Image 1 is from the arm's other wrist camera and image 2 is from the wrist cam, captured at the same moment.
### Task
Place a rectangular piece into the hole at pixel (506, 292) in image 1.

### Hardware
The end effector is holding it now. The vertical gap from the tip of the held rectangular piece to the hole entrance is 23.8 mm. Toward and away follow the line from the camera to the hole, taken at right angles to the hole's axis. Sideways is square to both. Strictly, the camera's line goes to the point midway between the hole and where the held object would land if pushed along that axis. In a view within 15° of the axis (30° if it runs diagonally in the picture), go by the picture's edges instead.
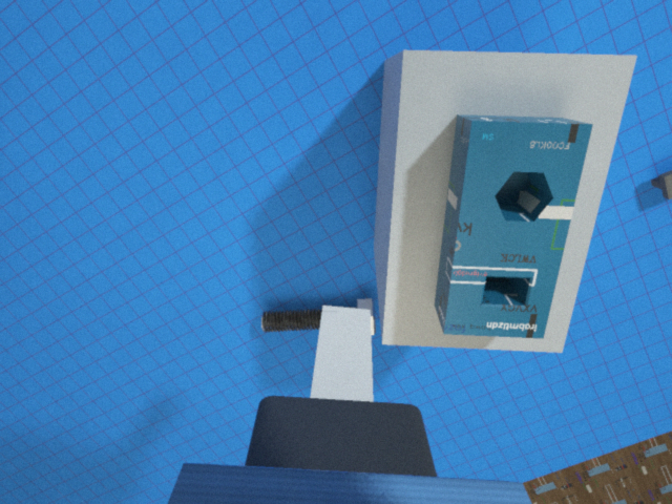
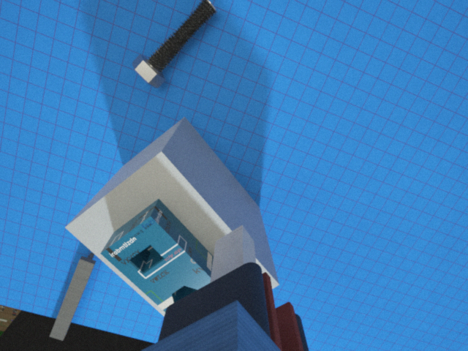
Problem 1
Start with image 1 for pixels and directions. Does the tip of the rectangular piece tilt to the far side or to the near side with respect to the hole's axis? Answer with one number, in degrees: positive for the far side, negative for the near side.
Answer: -4
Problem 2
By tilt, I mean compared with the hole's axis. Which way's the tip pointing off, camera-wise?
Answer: Toward the camera.
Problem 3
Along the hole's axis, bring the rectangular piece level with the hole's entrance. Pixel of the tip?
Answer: x=347, y=274
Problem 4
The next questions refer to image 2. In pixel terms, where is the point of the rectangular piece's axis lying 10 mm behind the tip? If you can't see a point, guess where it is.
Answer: x=234, y=256
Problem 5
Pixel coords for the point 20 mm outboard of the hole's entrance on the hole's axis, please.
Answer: x=133, y=292
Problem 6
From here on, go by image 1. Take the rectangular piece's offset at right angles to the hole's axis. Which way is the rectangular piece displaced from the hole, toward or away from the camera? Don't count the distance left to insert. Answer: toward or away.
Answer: toward
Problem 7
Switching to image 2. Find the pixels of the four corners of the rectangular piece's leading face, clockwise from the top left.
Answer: x=218, y=240, x=241, y=226, x=251, y=239, x=228, y=253
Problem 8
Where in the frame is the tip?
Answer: x=234, y=240
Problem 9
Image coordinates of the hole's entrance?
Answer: x=146, y=259
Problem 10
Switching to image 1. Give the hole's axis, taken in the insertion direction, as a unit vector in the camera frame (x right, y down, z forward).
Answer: [0.05, -0.37, 0.93]
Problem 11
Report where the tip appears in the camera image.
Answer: x=345, y=319
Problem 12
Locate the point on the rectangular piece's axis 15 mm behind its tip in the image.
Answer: x=342, y=364
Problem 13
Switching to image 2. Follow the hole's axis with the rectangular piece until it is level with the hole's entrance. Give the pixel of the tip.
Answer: x=232, y=208
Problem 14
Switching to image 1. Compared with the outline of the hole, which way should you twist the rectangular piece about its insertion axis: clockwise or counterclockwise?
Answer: Twist it counterclockwise.
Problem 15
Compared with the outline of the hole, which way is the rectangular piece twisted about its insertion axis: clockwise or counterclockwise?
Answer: It's twisted clockwise.
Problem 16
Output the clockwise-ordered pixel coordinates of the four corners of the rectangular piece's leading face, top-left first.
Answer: x=325, y=306, x=367, y=310, x=364, y=331, x=323, y=327
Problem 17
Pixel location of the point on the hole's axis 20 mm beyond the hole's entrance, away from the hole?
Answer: x=533, y=331
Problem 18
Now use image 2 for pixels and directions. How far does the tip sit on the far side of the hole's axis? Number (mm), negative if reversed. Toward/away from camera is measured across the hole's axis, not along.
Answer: -31
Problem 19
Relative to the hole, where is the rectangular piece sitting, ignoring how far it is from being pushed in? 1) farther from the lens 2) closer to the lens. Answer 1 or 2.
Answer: 2
